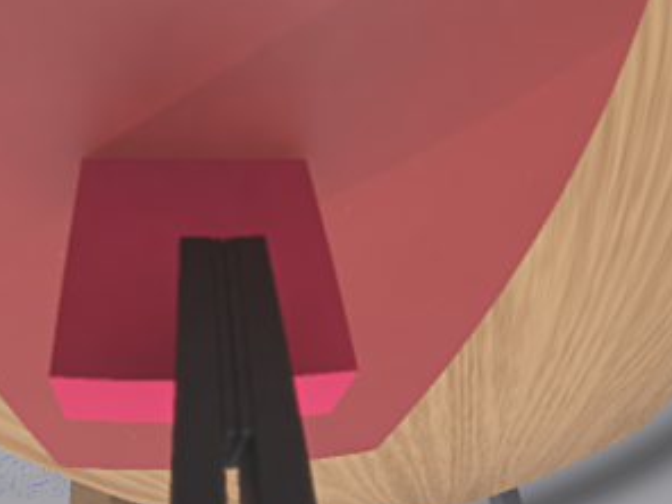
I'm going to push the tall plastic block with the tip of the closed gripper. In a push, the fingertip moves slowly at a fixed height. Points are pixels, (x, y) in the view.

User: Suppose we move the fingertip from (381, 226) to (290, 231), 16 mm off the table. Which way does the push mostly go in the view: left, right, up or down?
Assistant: left

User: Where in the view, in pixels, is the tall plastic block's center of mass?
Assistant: (197, 283)

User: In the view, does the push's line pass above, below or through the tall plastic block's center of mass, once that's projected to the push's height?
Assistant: Through it

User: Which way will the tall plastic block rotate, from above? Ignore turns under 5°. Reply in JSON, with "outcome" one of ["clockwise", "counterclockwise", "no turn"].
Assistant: {"outcome": "no turn"}
